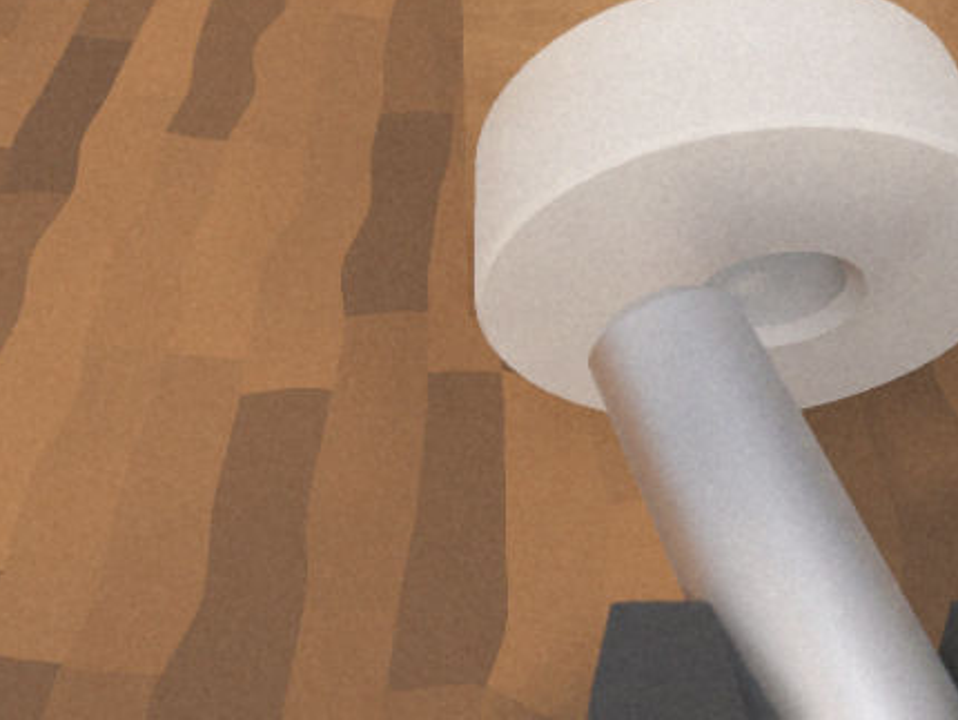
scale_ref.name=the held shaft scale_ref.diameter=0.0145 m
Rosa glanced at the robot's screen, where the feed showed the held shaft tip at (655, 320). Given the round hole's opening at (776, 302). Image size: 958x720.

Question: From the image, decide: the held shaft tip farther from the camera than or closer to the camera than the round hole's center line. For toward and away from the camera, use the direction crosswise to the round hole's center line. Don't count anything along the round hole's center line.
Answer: closer
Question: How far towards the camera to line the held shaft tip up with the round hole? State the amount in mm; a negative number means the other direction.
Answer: -14.9
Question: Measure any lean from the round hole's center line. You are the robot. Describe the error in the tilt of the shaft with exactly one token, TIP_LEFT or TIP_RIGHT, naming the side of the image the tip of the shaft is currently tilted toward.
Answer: TIP_LEFT
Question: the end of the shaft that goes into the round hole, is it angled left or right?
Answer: left
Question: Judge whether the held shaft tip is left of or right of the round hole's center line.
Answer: left
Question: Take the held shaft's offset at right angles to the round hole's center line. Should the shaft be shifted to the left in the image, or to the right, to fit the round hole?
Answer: It should be shifted to the right.
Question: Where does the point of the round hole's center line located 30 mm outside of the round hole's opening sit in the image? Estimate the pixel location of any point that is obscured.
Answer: (848, 602)
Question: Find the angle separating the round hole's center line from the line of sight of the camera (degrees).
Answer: 59 degrees
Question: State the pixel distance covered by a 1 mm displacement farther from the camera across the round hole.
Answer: 5.0
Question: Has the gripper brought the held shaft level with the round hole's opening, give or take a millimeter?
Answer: no
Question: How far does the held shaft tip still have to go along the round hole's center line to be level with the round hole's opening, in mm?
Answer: 8.9 mm
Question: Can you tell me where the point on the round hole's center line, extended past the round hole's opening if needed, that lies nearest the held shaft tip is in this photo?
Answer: (794, 379)
